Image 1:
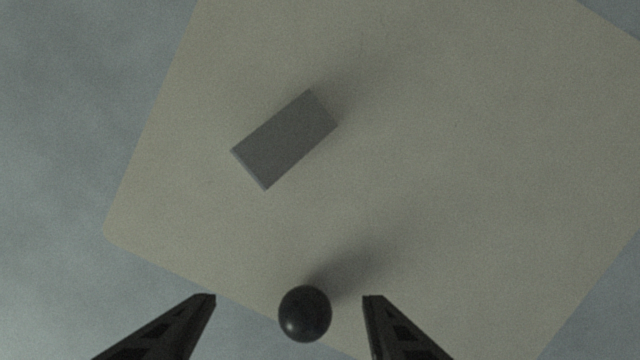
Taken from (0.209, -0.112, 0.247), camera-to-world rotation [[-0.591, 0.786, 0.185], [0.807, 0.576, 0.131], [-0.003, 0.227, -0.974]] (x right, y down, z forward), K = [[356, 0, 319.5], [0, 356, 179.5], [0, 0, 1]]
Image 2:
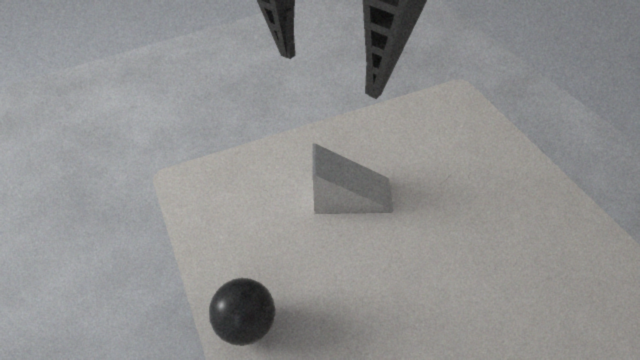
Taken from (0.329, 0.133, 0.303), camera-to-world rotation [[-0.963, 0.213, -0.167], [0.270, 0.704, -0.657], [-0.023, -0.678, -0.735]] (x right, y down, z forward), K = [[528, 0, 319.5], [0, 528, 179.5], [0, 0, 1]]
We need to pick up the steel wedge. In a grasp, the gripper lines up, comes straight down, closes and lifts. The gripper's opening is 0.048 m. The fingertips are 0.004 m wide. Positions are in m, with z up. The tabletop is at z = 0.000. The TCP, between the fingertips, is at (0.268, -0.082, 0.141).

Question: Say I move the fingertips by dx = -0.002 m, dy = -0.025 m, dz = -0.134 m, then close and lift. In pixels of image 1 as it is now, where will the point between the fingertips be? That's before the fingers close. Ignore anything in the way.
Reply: (277, 170)

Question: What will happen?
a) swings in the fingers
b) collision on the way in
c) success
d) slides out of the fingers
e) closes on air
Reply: d

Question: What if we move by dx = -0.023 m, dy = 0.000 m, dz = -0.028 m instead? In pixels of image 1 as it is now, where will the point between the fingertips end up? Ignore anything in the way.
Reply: (329, 218)

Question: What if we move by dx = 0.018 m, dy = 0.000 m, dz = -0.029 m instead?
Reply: (270, 292)

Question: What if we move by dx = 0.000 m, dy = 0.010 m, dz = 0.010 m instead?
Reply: (311, 334)

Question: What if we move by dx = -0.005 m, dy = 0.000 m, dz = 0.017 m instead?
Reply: (293, 320)
